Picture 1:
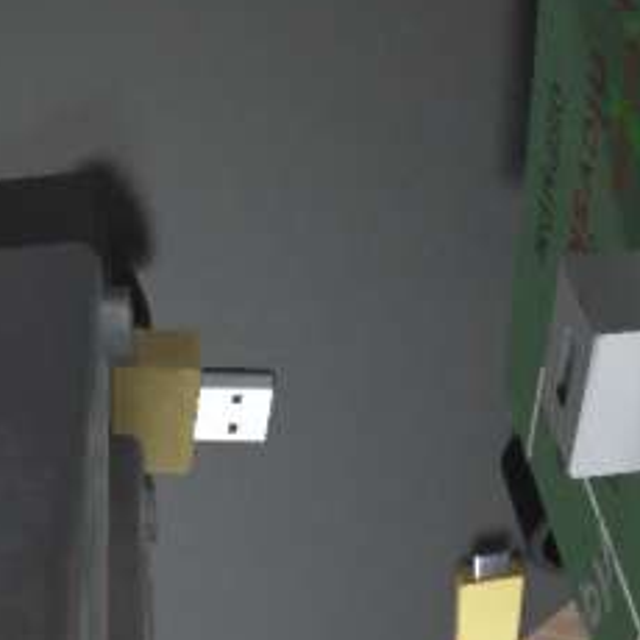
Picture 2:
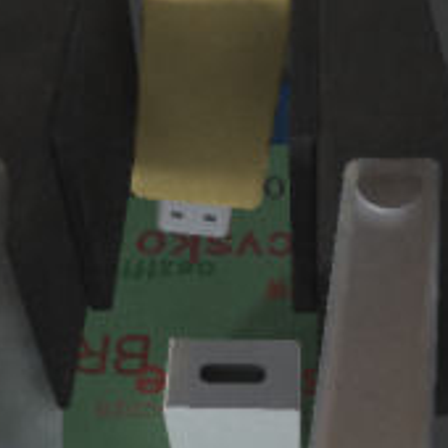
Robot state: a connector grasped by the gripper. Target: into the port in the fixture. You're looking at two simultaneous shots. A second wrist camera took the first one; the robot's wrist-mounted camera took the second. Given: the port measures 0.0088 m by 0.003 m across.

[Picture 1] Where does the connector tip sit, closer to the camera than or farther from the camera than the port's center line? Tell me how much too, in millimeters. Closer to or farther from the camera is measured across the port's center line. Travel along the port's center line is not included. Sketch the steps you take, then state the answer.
Picture 1: leading end at (269, 406), port at (565, 368)
Picture 2: leading end at (192, 227), port at (232, 373)
Let g be the gap along the axis, d the offset away from picture 1's camera, and s the offset downward in picture 1
s ≈ 1.0 mm
In picture 1 it looks 27.5 mm out along the axis: 0.95 g + 0.3 d = 27.5
In picture 2 it looks -2.8 mm across the axis (right is positive): -0.57 d - 0.82 s = -2.8
Solving: g = 27.9 mm, d = 3.5 mm
=> farther, 3.5 mm

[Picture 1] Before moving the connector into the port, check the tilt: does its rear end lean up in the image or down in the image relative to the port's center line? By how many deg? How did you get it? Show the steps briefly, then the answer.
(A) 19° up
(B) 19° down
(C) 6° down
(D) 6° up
Leading end at (269, 406)
10 mm back along its center line: (162, 403)
If it were straight, that would be at (162, 415)
The difference has a component of 11.9 px up in the image
At about 10.8 px/mm, that's 11.9 / 10.8 = 1.1 mm
Its rear end leans asin(1.1 / 10) = 6° that way, so its leading end points down in the image
=> D

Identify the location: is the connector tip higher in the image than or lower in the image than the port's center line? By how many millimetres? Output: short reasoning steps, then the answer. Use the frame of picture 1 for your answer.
Leading end at (269, 406), port at (565, 368)
Gap along the axis ≈ 27.7 mm
Pushed straight in, it lands at (555, 380)
Its miss has a component of 10.2 px down in the image
Scale that way ≈ 10.69 px/mm
Offset = 10.2 / 10.69 = 1.0 mm
=> lower, 1.0 mm

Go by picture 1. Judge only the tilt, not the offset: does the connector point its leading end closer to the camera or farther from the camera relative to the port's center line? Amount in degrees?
farther, 6°
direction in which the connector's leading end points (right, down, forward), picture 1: [1.00, 0.03, 0.02]
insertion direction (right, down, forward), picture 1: [0.99, -0.09, -0.07]
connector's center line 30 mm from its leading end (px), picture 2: (215, 25)
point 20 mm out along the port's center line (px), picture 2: (222, 282)
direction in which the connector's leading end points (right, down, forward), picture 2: [-0.15, 0.76, 0.64]
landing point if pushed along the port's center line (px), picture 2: (209, 361)

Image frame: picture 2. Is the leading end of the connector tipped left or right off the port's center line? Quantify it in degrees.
left, 8°
